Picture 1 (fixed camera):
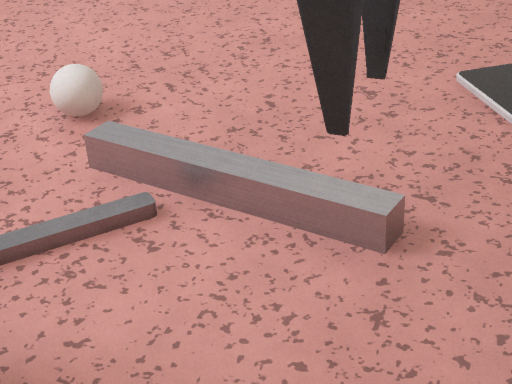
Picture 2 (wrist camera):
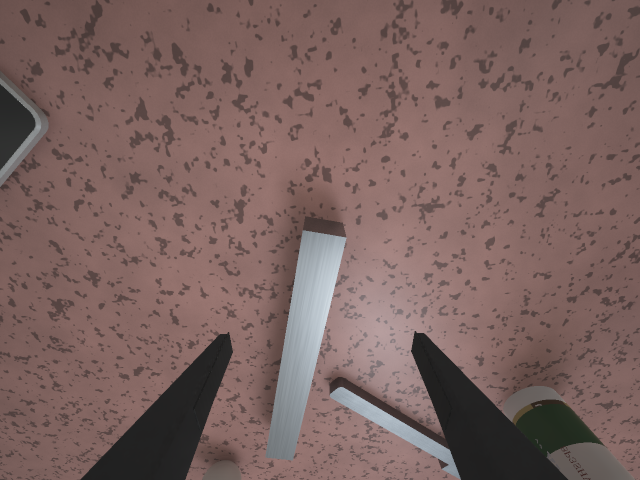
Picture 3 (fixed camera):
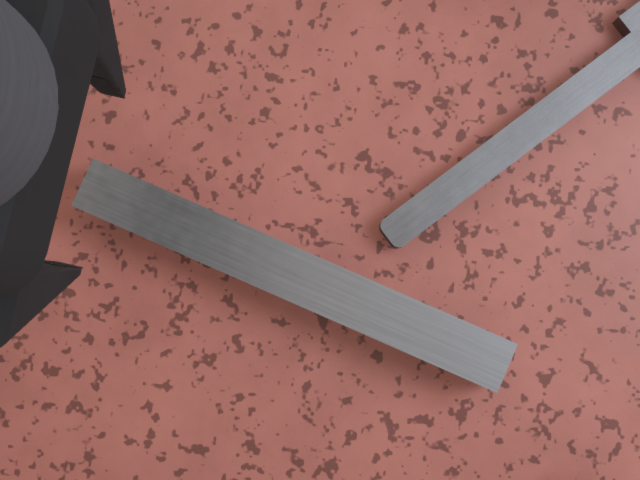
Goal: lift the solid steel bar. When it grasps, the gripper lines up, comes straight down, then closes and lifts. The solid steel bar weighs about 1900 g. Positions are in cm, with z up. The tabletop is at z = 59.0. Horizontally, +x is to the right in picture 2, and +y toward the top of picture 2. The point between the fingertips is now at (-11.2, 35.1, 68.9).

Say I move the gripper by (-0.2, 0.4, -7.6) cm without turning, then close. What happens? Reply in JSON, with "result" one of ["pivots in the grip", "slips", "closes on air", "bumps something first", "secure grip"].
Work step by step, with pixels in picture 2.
Open fingertips: (261, 258) and (376, 257)
Their height above the table: 2.2 cm
Way in: clear.
The fingers overlap it by 0.8 cm from their tips.
Width at the pads: 3.2 cm
Once gripped, the pads press on it about 10° from head-on.
Weight: about 1900 g
Center of mass: (298, 358), 11.0 cm horizontally from the middle of where it's gripped
That's more twist than the pads can resist.
Answer: {"result": "pivots in the grip"}
